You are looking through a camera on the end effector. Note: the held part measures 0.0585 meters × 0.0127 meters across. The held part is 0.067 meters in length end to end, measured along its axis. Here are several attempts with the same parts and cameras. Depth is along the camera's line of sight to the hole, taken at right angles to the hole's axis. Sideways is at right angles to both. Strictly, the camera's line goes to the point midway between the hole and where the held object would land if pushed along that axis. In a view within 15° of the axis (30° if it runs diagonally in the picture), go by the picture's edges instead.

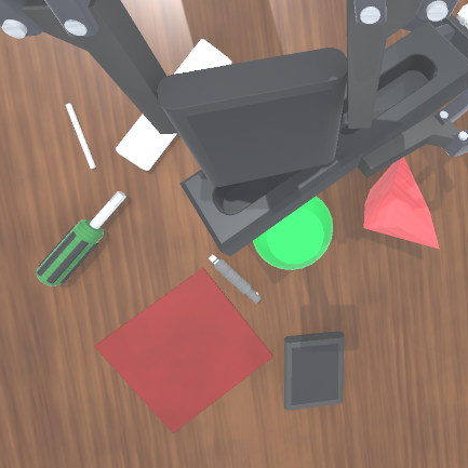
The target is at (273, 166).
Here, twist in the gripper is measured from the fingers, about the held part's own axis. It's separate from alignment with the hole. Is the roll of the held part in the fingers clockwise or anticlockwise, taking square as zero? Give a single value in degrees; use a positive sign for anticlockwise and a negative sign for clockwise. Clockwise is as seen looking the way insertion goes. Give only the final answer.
14
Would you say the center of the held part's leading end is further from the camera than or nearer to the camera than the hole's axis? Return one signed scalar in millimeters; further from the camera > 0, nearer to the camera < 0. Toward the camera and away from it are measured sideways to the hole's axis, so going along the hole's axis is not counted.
-0.7
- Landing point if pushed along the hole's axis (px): (275, 167)

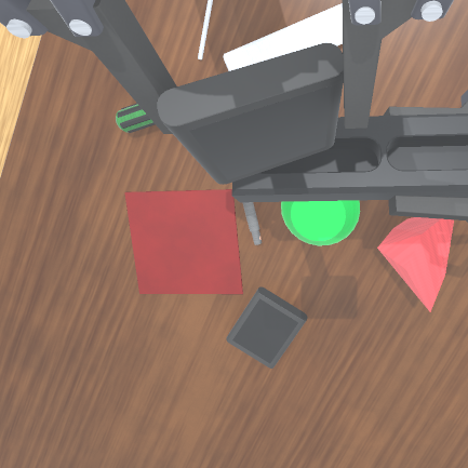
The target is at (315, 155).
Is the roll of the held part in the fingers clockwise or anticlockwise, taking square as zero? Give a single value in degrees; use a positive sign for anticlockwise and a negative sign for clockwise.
20
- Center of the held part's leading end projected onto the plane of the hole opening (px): (277, 161)

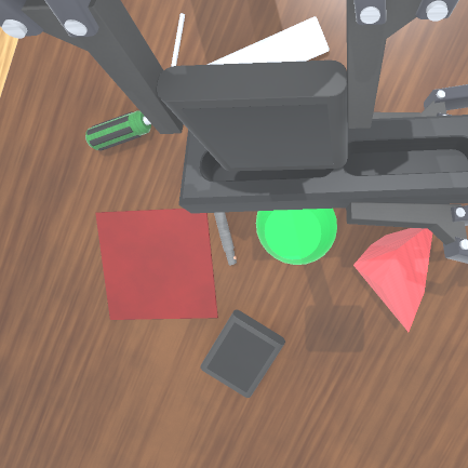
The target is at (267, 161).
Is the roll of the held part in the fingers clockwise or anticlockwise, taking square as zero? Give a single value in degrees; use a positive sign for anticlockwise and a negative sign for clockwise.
0
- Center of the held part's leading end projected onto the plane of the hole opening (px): (284, 159)

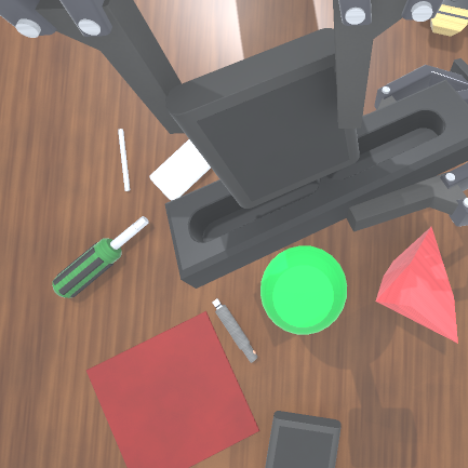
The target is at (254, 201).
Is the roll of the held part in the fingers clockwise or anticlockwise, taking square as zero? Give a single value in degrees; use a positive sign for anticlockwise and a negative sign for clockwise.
22
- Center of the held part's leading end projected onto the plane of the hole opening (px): (301, 182)
